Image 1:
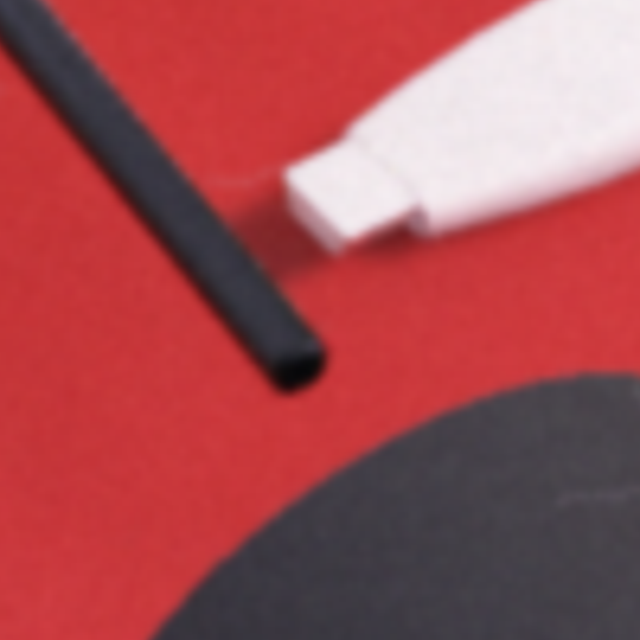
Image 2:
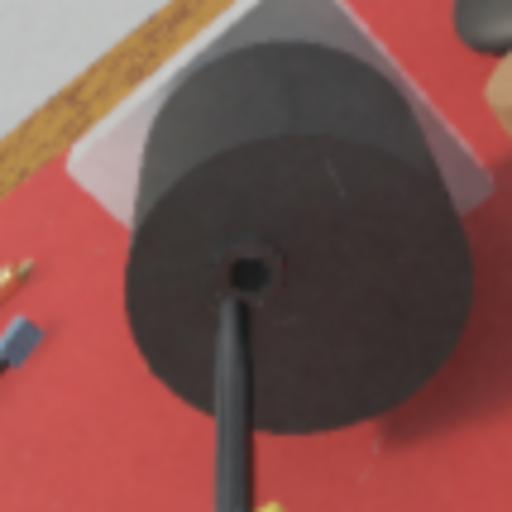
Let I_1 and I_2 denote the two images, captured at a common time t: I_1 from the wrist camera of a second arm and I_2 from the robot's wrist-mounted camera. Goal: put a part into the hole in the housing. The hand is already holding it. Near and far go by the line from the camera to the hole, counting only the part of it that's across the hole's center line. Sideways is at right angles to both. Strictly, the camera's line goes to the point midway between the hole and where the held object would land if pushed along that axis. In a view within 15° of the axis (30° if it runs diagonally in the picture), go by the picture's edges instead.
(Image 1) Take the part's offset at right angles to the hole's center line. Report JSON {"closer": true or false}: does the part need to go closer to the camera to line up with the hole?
{"closer": false}
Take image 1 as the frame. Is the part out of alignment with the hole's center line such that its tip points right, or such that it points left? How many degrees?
0°
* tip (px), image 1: (304, 373)
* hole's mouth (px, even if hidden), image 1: (421, 556)
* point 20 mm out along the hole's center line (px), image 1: (265, 366)
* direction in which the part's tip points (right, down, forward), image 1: [0.57, 0.73, -0.39]
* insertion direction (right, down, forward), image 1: [0.57, 0.72, -0.40]
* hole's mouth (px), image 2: (249, 275)
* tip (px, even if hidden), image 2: (233, 310)
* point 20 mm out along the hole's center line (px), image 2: (253, 347)
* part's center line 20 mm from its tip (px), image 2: (234, 391)
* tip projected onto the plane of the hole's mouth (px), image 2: (232, 259)
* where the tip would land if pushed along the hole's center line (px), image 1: (423, 517)
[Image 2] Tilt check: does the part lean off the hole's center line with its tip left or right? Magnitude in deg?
right, 1°
